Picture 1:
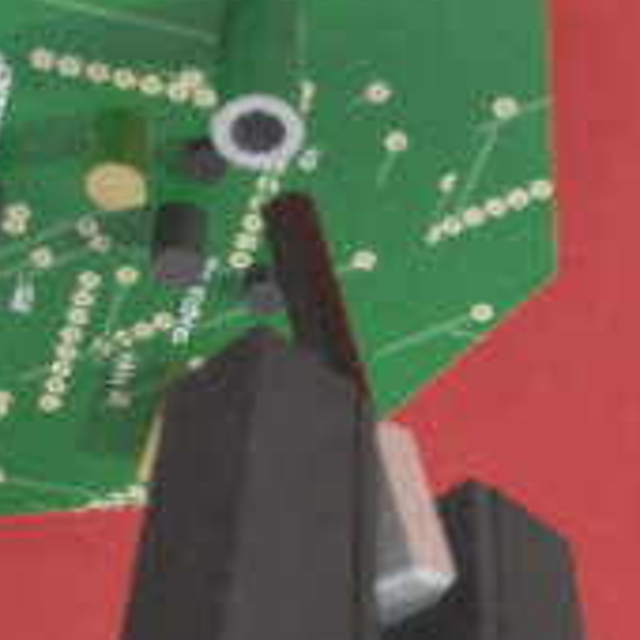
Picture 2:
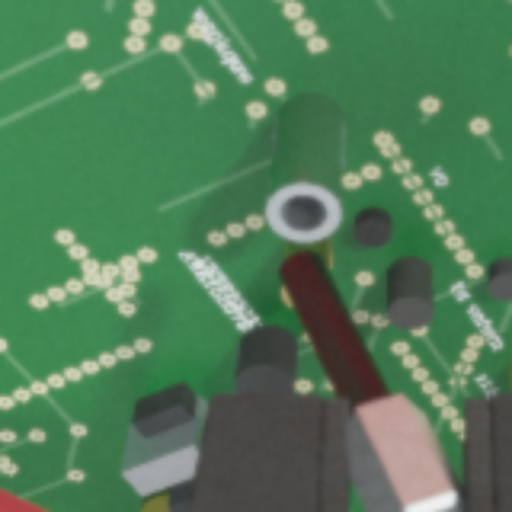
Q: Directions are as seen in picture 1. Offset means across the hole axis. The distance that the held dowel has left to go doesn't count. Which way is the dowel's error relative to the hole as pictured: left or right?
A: Right
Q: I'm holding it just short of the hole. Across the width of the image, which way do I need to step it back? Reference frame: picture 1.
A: To the left.
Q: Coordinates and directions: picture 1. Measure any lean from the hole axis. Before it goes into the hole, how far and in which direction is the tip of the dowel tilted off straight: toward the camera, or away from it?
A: 16° toward the camera
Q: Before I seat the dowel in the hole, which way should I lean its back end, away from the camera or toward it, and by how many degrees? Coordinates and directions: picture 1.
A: Toward the camera, by 16 degrees.
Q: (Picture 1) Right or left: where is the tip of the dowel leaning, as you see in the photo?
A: left
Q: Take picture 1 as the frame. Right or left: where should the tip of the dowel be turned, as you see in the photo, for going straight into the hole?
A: right
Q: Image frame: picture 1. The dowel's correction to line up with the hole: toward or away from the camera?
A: Away
